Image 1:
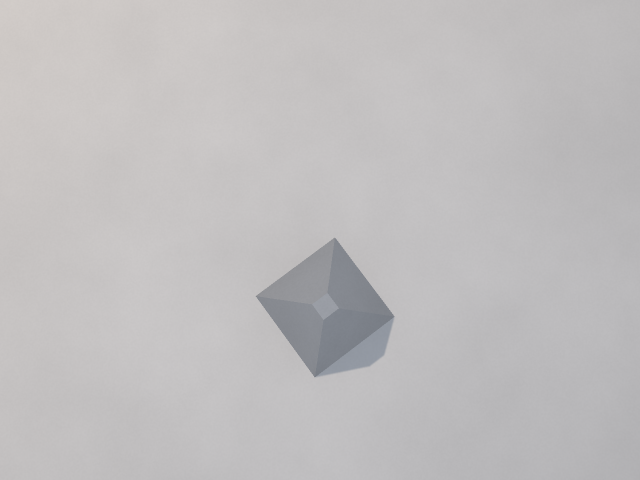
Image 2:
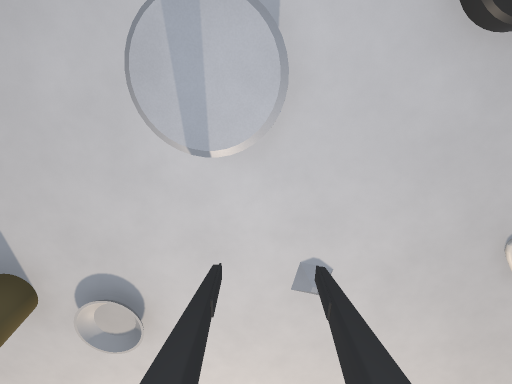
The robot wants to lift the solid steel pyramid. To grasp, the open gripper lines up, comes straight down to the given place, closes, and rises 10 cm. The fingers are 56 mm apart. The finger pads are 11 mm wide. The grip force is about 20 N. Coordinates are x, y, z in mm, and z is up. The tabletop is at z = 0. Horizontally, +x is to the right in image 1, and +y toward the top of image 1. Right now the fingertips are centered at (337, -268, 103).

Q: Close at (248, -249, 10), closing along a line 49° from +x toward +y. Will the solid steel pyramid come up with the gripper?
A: No
